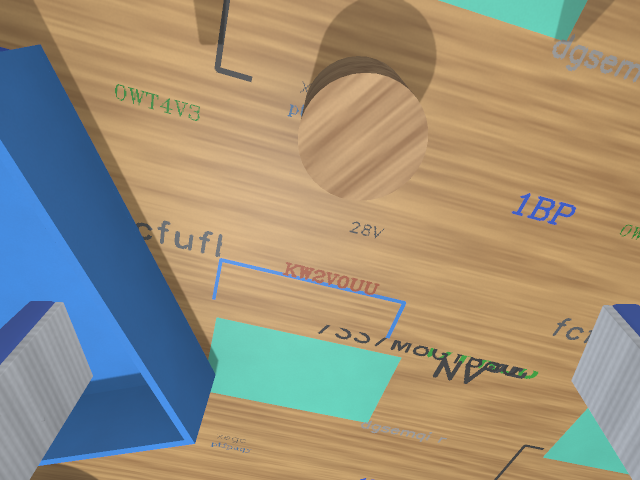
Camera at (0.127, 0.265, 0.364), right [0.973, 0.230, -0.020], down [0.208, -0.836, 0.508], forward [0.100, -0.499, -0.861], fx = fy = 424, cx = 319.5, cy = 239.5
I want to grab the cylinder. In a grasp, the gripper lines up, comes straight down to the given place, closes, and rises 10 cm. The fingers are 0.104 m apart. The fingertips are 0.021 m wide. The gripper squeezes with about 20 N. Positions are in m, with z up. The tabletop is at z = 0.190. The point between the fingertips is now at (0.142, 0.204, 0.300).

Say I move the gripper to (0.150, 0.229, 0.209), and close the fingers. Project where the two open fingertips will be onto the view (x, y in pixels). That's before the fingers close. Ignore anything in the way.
(226, 118) and (513, 117)

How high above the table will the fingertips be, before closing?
0.019 m

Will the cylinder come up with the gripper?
Yes.
